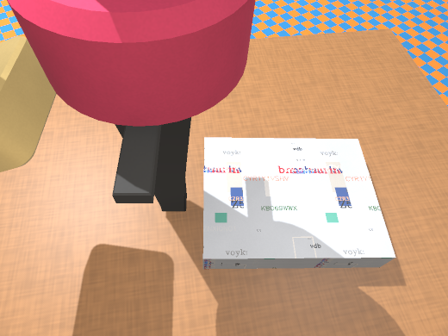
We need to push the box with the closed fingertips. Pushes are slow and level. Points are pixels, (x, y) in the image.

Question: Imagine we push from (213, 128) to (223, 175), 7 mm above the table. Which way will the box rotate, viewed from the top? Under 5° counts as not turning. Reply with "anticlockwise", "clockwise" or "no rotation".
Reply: anticlockwise
